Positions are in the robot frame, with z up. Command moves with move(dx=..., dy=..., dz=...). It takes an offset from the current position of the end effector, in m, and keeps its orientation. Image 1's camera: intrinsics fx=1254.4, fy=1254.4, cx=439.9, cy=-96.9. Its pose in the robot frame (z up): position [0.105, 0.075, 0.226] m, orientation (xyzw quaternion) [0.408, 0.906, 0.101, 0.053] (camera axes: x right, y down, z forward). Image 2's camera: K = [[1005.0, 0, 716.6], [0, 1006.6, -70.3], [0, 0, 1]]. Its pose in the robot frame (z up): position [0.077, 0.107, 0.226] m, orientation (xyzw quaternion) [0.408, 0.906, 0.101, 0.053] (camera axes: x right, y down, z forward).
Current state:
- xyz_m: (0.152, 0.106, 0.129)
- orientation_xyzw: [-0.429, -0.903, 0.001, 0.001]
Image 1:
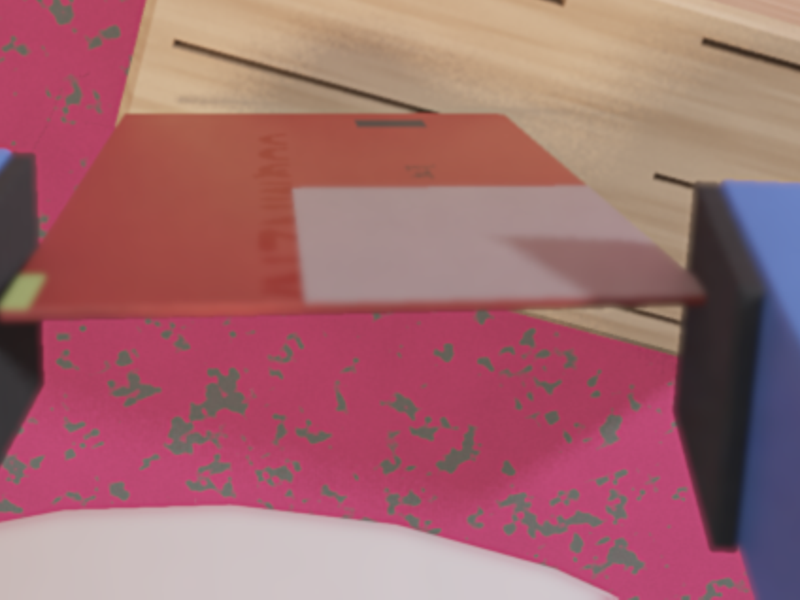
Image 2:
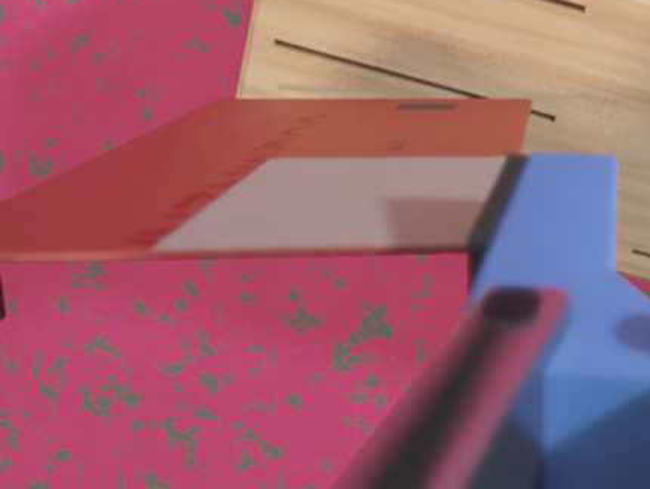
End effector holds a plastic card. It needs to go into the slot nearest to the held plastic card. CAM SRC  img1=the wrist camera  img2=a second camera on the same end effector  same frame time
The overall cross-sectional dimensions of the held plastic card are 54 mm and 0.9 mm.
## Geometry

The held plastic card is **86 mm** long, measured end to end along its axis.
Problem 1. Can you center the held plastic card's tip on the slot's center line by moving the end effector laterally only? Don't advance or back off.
move(dx=-0.002, dy=0.003, dz=0.000)

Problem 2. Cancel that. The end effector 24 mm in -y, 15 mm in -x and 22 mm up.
move(dx=-0.015, dy=-0.024, dz=0.022)
